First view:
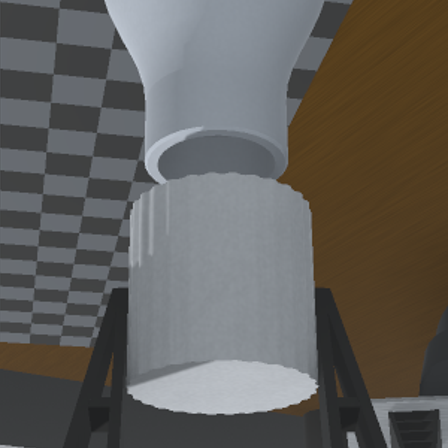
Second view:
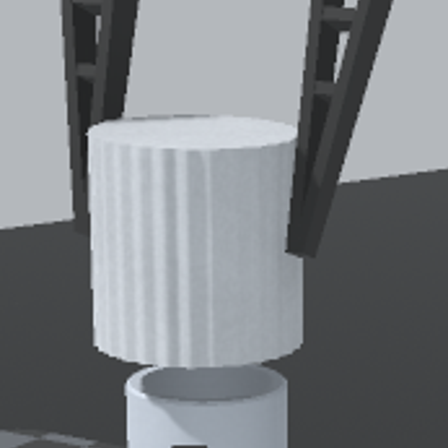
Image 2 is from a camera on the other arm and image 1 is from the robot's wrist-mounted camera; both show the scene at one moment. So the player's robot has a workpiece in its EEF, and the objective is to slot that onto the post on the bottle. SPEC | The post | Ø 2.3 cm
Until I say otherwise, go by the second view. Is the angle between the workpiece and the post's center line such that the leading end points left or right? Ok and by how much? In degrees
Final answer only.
0.0°

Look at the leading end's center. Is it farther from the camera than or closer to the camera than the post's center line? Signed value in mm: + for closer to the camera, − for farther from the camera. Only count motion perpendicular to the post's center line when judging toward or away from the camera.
4.0

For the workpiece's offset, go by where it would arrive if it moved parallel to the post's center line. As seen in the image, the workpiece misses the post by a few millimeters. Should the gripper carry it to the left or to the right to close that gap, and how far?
To the right, 1.0 mm

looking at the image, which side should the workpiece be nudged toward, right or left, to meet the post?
right

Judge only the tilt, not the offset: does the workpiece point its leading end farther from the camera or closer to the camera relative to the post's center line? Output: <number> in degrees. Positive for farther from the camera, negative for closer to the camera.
0.0
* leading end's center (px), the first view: (220, 215)
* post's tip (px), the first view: (216, 165)
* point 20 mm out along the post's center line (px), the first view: (217, 281)
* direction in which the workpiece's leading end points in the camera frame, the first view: [0.00, -0.94, 0.34]
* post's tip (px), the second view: (207, 380)
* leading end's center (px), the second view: (199, 340)
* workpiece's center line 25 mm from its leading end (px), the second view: (196, 162)
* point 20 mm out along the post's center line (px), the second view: (204, 241)
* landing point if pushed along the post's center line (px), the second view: (200, 388)
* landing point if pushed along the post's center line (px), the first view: (220, 177)
